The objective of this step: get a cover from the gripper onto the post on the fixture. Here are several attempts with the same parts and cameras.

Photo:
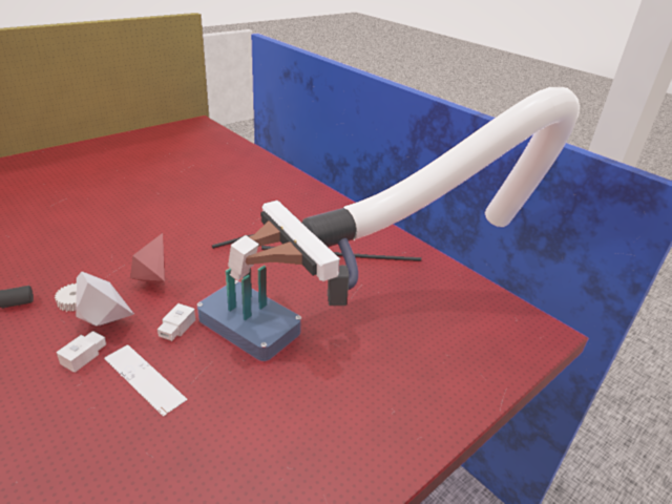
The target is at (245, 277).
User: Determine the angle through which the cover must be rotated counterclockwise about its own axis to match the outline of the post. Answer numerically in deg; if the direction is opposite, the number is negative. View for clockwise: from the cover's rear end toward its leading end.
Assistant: -4.2
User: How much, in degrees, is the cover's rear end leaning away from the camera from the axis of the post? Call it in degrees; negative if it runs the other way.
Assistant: -10.2
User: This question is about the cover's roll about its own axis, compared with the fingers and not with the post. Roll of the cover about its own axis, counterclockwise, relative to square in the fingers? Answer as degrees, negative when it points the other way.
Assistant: 25.3
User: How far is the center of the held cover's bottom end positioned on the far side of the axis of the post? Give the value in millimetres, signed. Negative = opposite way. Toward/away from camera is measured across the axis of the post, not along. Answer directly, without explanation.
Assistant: -0.7
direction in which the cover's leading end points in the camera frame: [-0.24, 0.71, 0.66]

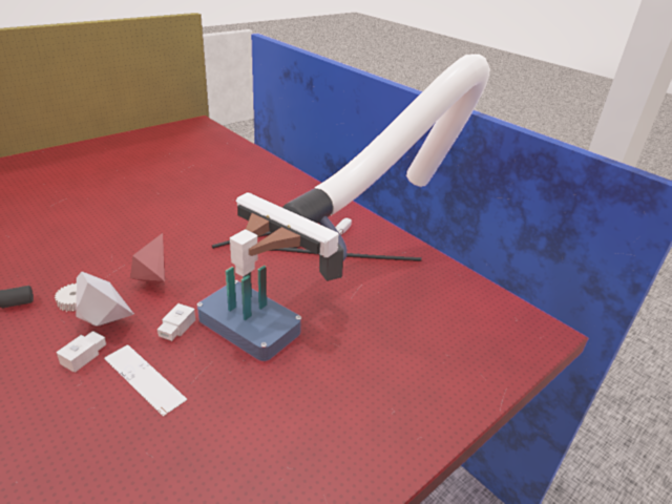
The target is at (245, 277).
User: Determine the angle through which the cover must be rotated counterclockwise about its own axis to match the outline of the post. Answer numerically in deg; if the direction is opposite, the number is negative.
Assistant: 0.0
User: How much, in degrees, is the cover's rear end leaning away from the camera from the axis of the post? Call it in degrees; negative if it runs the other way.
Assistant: 0.0
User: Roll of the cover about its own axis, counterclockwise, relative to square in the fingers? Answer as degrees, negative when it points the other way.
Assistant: 0.0
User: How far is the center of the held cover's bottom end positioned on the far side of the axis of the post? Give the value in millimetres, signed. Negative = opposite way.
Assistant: 0.0
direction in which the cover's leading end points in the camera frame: [-0.06, 0.83, 0.56]

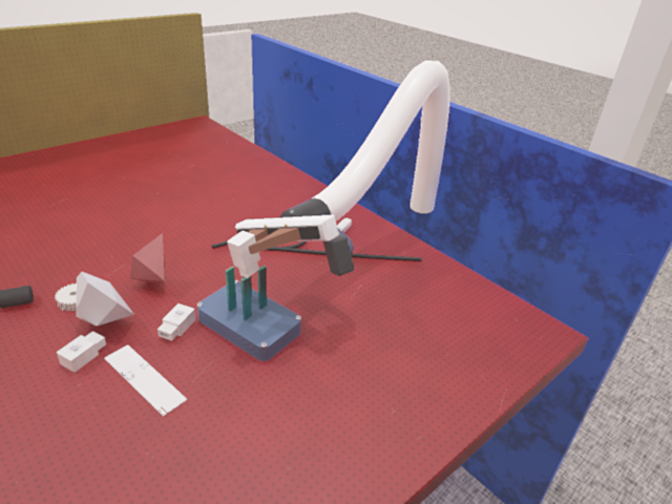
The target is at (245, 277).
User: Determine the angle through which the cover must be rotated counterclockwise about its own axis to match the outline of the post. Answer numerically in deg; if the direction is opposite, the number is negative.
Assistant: 0.6
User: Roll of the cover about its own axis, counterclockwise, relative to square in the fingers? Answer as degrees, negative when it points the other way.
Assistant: -6.7
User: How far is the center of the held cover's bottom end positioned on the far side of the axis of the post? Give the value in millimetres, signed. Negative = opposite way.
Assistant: -6.0
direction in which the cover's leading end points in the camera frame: [0.13, 0.82, 0.56]

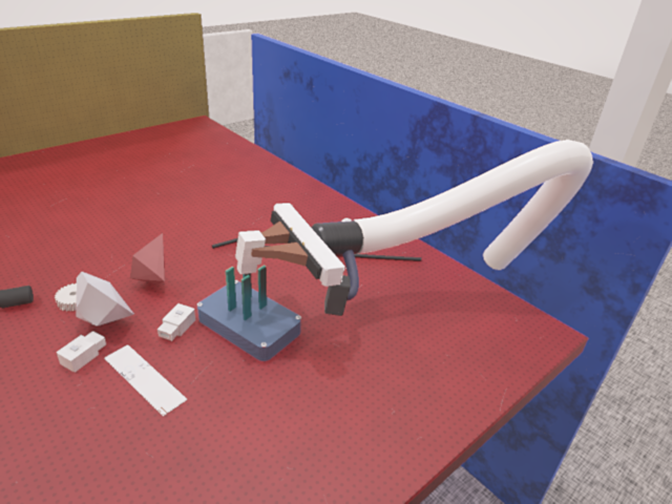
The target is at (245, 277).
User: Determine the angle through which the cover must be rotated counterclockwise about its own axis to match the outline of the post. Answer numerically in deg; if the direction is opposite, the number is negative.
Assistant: 24.3
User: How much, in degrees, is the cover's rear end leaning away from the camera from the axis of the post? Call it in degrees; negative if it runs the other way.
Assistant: 1.6
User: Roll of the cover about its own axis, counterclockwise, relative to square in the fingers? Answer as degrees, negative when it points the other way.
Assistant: 0.0
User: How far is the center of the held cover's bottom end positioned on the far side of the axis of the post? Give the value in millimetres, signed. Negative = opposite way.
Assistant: -3.9
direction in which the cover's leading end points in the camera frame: [-0.22, 0.84, 0.50]

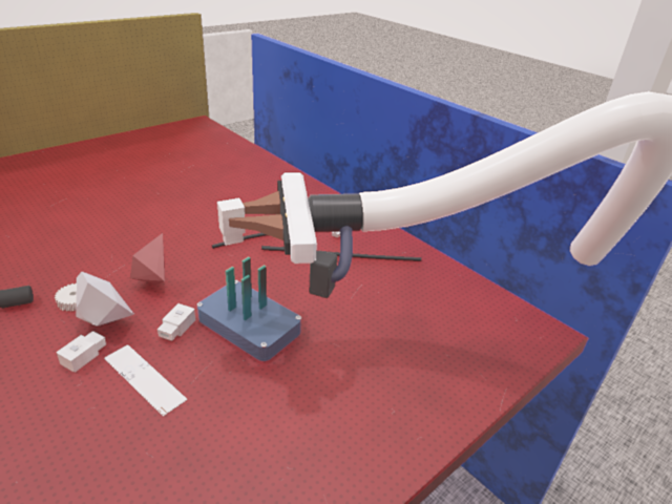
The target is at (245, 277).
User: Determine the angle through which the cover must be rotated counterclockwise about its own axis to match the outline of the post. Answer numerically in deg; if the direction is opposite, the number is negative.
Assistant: 28.9
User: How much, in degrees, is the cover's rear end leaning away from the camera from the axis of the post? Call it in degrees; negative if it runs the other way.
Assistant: -2.0
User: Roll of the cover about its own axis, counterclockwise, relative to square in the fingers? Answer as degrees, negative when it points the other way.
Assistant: 15.6
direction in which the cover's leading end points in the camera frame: [-0.06, 0.81, 0.59]
